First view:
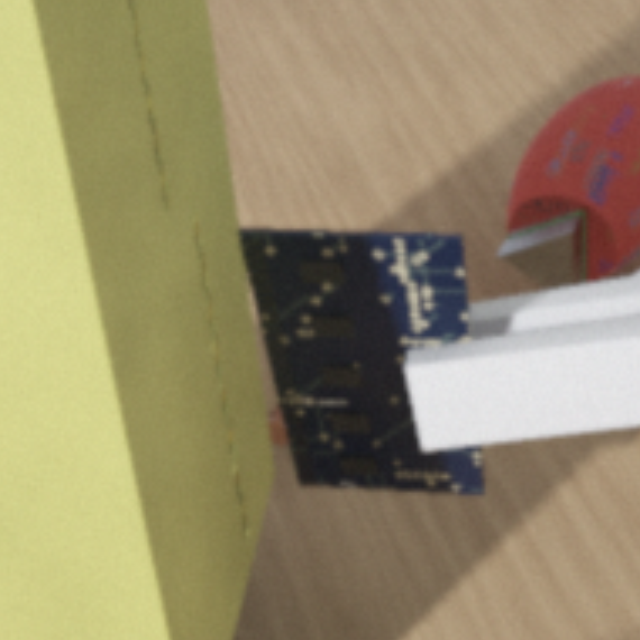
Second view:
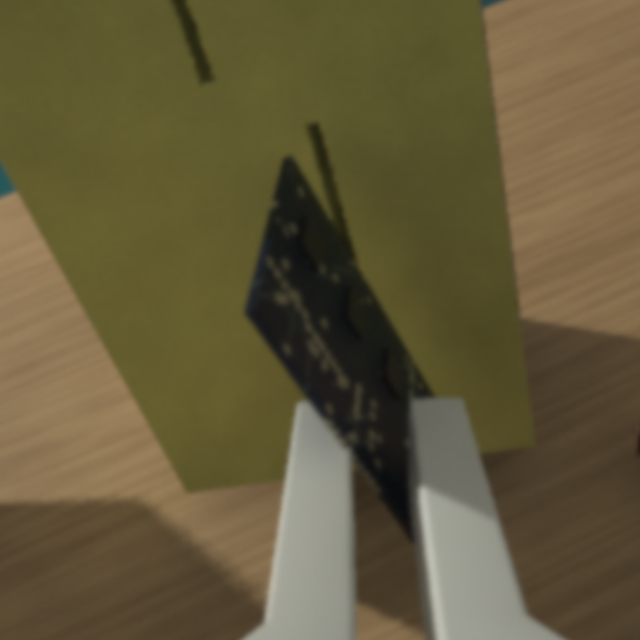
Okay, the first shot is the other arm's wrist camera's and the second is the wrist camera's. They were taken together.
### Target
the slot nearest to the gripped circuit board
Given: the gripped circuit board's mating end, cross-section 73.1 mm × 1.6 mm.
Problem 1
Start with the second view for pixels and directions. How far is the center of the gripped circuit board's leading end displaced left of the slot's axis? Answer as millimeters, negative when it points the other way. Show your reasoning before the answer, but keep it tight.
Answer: Leading end at (388, 325), slot at (363, 305)
Gap along the axis ≈ 8.3 mm
Pushed straight in, it lands at (388, 297)
Its miss has a component of 25.0 px right
Scale that way ≈ 5.38 px/mm
Offset = 25.0 / 5.38 = 4.6 mm
Answer: -4.6
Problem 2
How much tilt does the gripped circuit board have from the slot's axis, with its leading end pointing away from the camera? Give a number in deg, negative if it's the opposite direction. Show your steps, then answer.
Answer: If it were straight, the gripped circuit board would be seen about 39° from end-on
It's seen about 39° from end-on
Its back end leans 39 - 39 = 0°
Answer: 0
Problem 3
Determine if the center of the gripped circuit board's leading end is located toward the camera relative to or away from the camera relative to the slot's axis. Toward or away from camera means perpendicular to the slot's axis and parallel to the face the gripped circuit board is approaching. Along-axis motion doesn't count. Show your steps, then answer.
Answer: The second view: leading end at (388, 325), slot at (363, 305)
The first view: leading end at (271, 368), slot at (222, 387)
Let g be the gap along the axis, d the offset away from the second view's camera, and s the offset to the right in the second view
s ≈ 4.6 mm
In the second view it looks 3.5 mm out along the axis: 0.61 g + 0.79 d - 0.02 s = 3.5
In the first view it looks 8.9 mm out along the axis: 0.97 g + 0.1 d + 0.21 s = 8.9
Solving: g = 8.4 mm, d = -1.9 mm
Answer: Toward
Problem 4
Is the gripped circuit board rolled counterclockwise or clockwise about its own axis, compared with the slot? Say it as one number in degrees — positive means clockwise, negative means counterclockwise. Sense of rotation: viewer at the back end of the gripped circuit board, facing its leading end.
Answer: -14
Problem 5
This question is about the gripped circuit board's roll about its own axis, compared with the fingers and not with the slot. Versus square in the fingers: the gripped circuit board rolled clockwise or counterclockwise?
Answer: Counterclockwise
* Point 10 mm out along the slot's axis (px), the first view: (276, 388)
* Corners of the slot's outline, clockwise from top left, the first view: (197, 219), (246, 526), (245, 533), (194, 225)
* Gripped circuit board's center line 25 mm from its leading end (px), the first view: (404, 374)
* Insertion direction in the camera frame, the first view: [-1.00, -0.01, 0.10]
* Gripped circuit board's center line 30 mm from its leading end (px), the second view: (382, 451)
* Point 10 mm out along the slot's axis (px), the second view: (362, 339)
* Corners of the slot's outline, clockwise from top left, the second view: (308, 132), (320, 129), (404, 434), (395, 435)
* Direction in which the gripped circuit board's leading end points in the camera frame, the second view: [0.07, -0.68, 0.73]
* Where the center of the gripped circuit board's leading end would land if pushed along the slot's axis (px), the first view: (227, 367)
